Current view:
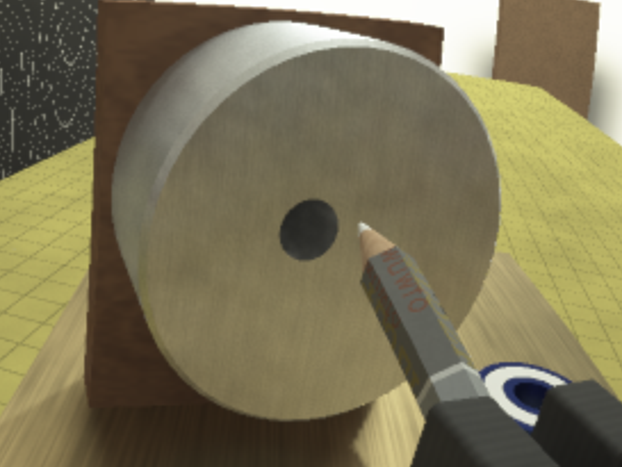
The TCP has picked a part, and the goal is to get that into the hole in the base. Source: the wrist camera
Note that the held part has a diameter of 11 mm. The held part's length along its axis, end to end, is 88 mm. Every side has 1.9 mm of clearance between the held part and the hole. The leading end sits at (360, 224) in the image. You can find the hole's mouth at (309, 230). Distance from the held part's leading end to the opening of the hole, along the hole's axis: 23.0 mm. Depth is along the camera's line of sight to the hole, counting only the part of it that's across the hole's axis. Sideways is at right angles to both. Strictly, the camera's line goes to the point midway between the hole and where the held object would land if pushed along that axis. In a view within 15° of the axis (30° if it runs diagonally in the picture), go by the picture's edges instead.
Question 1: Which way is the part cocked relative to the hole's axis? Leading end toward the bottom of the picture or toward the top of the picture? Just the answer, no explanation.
Up
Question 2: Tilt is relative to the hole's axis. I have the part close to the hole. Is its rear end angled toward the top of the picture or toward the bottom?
Bottom
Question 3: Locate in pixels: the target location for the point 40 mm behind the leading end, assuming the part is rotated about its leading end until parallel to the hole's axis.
(473, 318)
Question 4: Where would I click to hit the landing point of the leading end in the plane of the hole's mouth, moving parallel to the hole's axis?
(315, 189)
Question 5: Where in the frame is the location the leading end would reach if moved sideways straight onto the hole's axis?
(352, 271)
